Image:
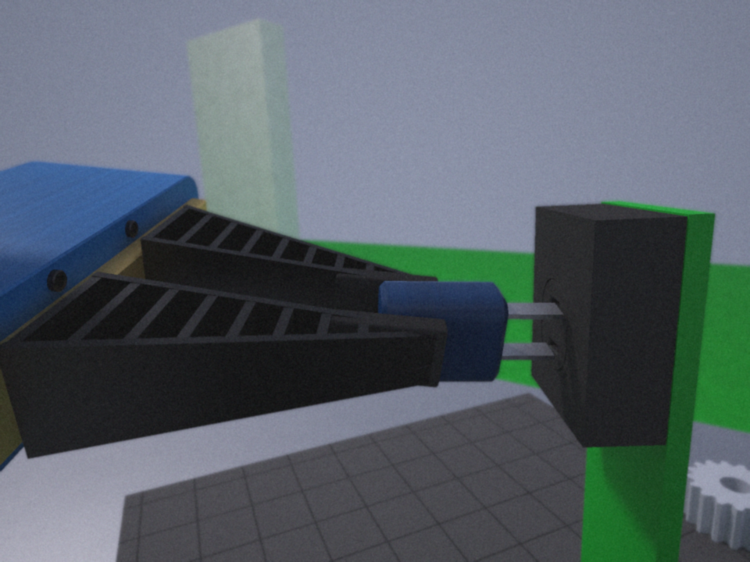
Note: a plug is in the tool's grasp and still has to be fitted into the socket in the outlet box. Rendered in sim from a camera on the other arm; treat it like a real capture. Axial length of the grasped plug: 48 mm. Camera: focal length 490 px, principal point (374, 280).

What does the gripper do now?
Swing the plug's back end 2° down in the image and 5° away from the camera, pivoting on its tip. Roll it 13° counterclockwise, as seen from its back end. Move the plug 1.9 mm up in the image and 6.6 mm away from the camera. Then guide it straight in.
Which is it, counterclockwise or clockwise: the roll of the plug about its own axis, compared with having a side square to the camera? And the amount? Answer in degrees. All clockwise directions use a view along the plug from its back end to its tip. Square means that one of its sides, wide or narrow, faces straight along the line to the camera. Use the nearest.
Clockwise, 31°
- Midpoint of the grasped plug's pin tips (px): (555, 331)
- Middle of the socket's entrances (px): (553, 324)
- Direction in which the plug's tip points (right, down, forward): [1.00, 0.01, 0.05]
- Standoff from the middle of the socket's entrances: 1.9 mm
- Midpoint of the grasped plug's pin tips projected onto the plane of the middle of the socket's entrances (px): (562, 331)
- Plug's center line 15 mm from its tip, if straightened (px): (499, 333)
